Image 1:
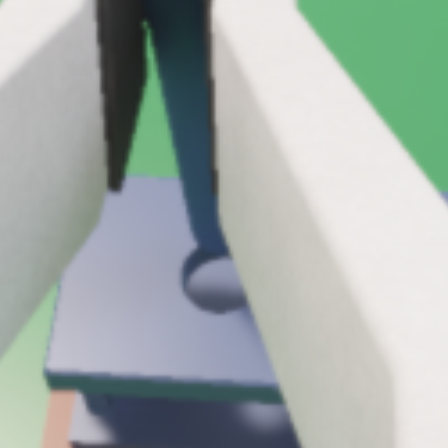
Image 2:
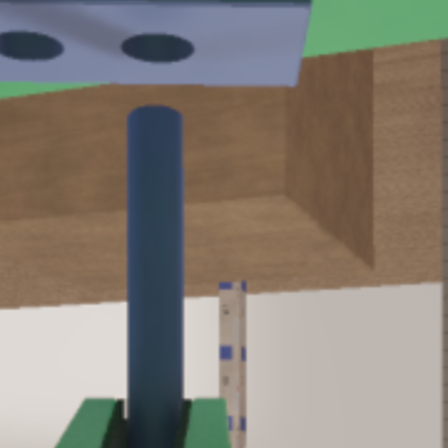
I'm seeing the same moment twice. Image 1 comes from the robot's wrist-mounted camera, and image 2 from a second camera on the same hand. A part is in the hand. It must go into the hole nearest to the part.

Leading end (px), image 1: (222, 225)
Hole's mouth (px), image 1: (221, 275)
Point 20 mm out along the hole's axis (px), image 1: (209, 191)
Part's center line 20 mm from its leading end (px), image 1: (208, 141)
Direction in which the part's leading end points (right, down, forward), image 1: [0.03, 0.57, 0.82]
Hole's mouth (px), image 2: (157, 48)
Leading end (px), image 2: (155, 114)
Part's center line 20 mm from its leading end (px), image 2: (155, 262)
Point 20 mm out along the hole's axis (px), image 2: (157, 199)
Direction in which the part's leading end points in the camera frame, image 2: [-0.01, -1.00, 0.08]
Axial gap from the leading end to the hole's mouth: 0.80 cm
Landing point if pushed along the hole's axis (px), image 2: (155, 55)
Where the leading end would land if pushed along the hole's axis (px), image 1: (227, 257)
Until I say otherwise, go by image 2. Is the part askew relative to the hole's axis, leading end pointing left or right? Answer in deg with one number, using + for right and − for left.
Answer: 0
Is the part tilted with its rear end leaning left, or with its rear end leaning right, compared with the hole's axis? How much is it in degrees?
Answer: 0 degrees
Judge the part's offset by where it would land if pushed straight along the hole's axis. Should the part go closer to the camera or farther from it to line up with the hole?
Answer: Closer
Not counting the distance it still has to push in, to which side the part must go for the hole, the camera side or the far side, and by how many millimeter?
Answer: To the camera side, 2.3 mm.
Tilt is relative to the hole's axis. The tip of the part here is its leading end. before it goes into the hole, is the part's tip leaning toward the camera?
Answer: no
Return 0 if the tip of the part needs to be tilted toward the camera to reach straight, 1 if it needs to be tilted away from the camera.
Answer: 0
